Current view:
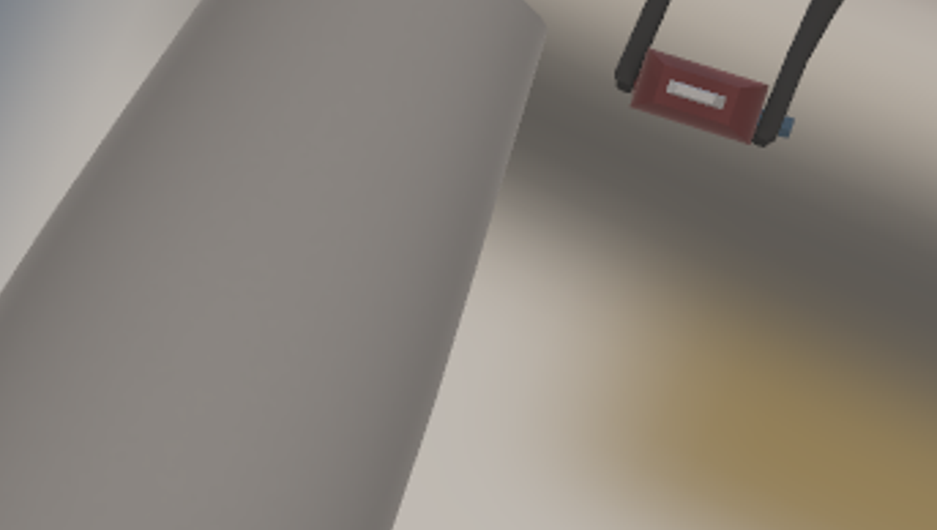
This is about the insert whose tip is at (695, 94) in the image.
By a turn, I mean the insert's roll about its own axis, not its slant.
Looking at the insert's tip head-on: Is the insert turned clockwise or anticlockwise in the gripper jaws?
anticlockwise
